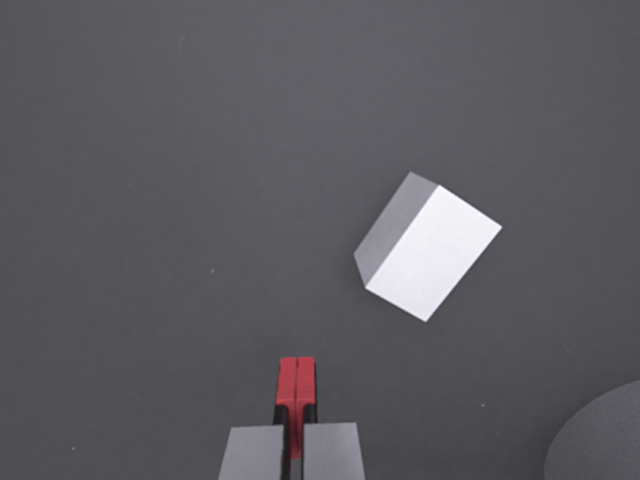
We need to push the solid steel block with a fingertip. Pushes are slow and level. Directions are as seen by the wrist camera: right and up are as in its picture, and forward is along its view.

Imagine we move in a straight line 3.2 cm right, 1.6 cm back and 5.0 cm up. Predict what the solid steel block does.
It slides, and turns clockwise by about 40° (seen from above).

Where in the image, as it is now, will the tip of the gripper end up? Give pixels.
(389, 257)

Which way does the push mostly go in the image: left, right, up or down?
up

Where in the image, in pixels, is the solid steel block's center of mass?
(417, 242)

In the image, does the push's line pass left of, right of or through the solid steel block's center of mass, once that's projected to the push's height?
Left of it

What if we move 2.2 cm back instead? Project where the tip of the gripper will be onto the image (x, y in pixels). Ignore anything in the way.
(294, 413)

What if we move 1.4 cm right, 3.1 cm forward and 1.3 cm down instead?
(332, 385)

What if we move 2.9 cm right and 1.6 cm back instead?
(380, 404)

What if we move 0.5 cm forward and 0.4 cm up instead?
(299, 370)
